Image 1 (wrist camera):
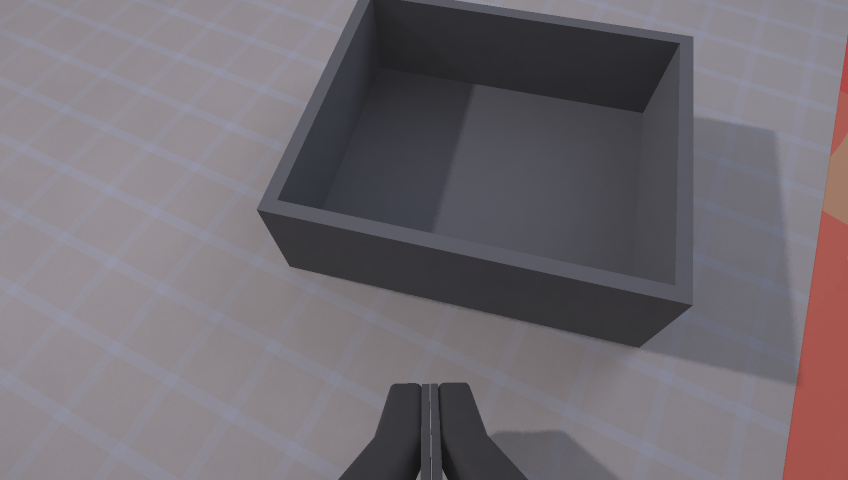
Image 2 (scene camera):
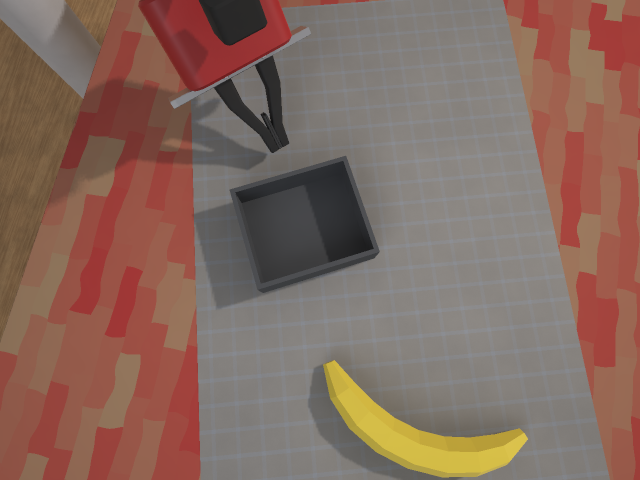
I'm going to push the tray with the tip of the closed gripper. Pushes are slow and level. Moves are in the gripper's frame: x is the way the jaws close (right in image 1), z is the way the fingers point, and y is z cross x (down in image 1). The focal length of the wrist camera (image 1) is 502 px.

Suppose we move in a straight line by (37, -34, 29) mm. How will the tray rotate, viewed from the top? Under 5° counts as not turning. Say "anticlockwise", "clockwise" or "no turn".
anticlockwise

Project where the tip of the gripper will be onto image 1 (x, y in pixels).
(560, 233)

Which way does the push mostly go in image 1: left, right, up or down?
up
